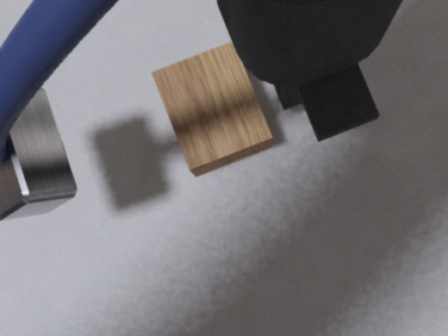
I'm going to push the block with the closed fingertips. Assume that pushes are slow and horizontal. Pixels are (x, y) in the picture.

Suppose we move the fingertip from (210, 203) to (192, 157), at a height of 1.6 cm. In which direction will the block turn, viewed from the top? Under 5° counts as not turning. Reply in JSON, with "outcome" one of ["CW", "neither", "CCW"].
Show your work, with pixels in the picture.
In the picture, it goes mostly up.
The center of mass is at (214, 111).
The push's line passes left of the center of mass.
Pushing up, left of the center of mass, turns it clockwise.
Answer: {"outcome": "CW"}
